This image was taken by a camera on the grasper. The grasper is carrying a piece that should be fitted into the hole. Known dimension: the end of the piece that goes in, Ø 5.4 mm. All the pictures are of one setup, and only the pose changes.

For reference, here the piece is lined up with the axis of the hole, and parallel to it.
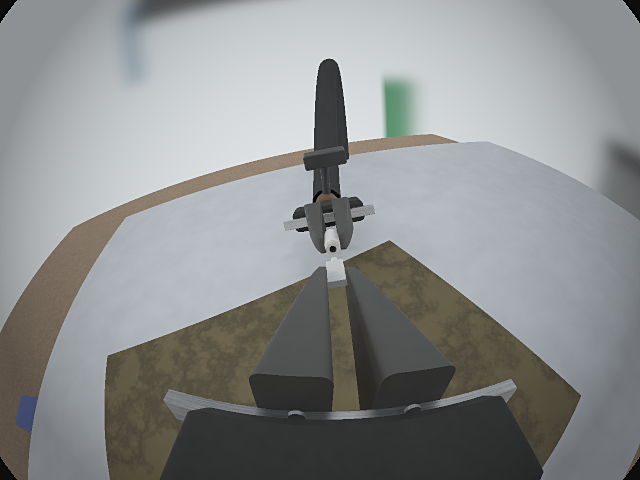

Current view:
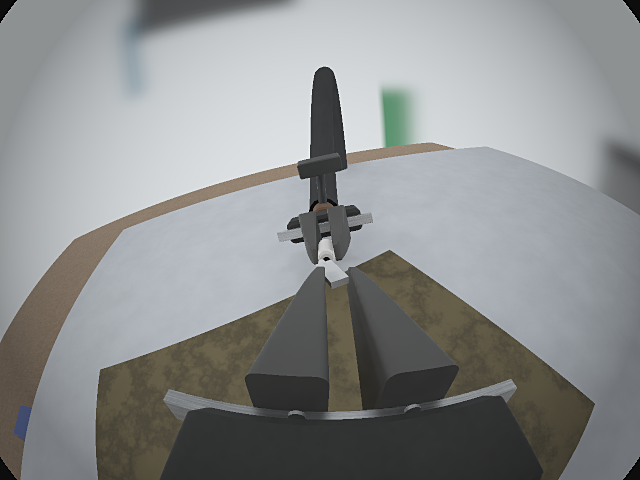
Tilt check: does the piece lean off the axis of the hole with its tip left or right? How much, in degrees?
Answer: 19° left
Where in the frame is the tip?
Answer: [321, 262]
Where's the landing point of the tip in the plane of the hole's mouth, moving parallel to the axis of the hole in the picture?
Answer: [321, 259]
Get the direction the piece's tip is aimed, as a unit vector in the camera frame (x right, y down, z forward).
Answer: [-0.31, -0.26, 0.91]
